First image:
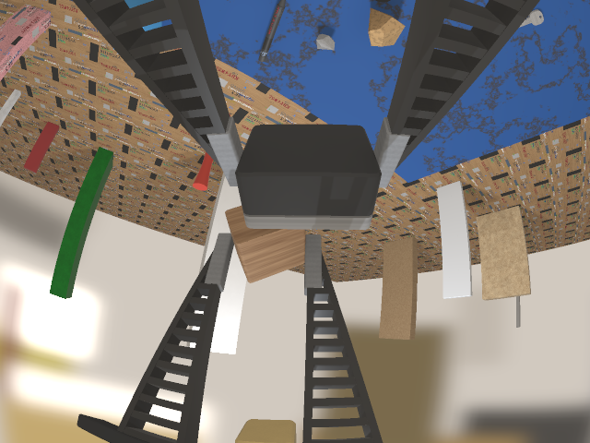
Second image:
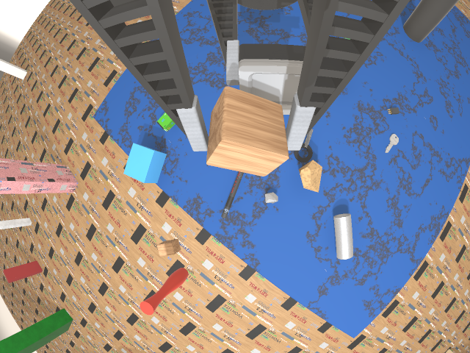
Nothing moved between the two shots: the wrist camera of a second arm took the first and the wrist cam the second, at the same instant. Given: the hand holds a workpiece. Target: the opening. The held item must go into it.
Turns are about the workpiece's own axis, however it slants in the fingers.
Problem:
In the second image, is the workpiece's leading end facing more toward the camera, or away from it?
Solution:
Away

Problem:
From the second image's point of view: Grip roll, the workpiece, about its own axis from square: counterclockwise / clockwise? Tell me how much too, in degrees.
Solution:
26° clockwise

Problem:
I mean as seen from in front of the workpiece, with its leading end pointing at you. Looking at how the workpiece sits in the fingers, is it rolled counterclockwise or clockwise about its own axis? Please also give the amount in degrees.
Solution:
26° counterclockwise

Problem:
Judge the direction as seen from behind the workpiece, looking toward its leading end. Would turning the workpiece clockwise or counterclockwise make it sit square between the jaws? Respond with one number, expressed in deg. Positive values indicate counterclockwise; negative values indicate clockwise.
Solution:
26

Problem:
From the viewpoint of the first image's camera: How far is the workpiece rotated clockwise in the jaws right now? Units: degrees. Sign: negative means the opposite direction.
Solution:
-26
